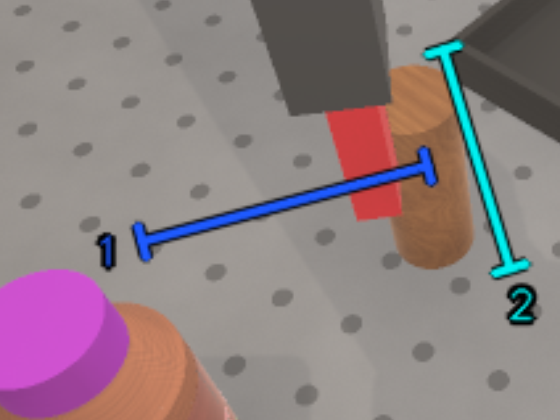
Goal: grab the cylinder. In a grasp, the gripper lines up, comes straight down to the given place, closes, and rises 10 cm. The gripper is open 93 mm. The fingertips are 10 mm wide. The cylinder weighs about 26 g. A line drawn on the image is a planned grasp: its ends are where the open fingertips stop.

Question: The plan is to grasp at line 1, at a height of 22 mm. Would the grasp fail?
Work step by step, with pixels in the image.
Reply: Open fingertips: (142, 241) and (427, 166)
Way in: a finger hits the cylinder at (414, 75).
Answer: Yes.
